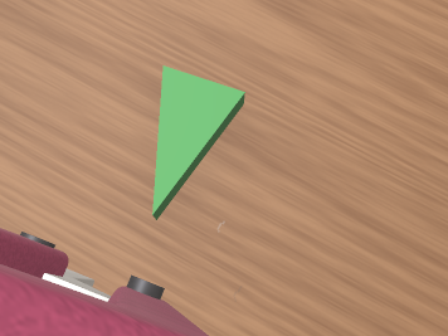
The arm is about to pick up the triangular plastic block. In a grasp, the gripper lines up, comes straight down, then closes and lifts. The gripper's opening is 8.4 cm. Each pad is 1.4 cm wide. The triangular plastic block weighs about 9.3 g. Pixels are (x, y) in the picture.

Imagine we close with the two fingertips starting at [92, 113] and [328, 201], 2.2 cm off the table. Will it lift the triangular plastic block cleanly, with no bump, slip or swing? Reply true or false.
false
